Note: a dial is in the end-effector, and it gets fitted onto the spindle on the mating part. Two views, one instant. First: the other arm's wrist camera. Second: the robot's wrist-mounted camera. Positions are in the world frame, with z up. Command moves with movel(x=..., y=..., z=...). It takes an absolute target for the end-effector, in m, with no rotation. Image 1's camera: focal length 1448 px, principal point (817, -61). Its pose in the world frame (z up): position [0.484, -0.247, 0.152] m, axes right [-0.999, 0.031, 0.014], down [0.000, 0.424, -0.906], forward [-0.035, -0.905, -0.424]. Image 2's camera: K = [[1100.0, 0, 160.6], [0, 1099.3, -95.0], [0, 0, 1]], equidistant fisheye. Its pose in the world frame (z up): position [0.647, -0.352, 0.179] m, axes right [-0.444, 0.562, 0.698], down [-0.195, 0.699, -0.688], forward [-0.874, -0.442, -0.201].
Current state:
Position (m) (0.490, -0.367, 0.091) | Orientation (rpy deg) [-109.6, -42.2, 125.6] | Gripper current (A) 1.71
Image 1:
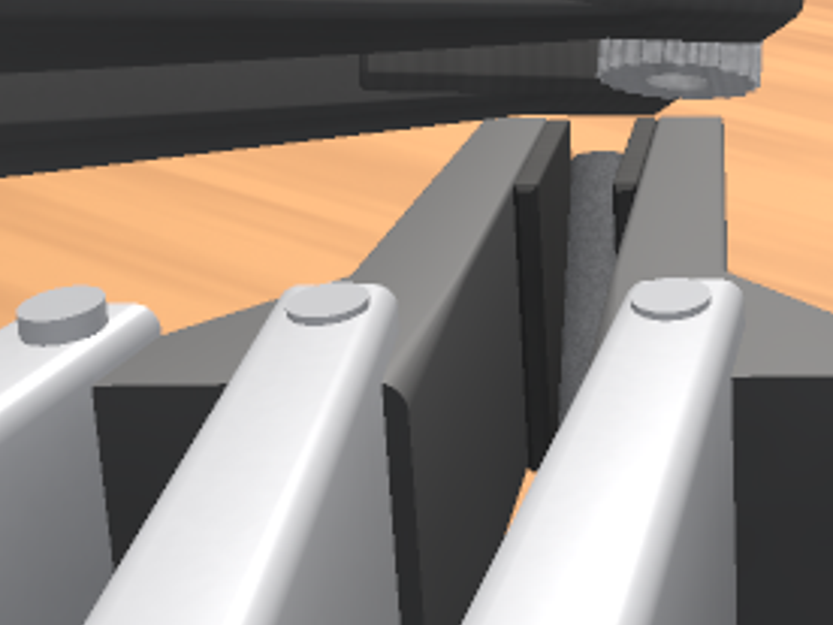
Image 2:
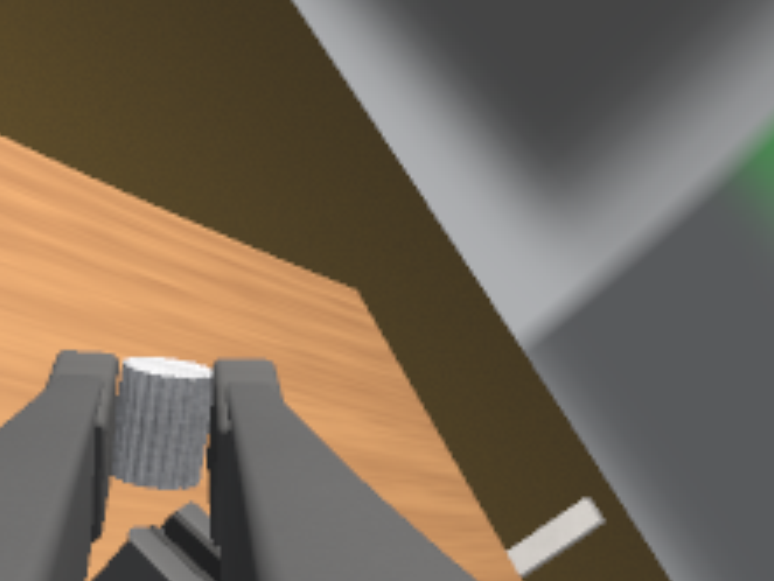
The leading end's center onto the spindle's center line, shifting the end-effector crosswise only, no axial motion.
movel(x=0.496, y=-0.366, z=0.093)
